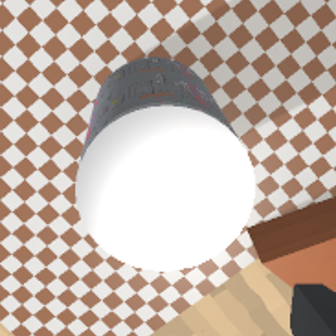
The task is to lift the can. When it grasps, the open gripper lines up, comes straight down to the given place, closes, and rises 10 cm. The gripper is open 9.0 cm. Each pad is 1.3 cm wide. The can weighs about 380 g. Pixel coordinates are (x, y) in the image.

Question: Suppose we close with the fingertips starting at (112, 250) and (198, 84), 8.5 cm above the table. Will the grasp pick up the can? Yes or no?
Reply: Yes
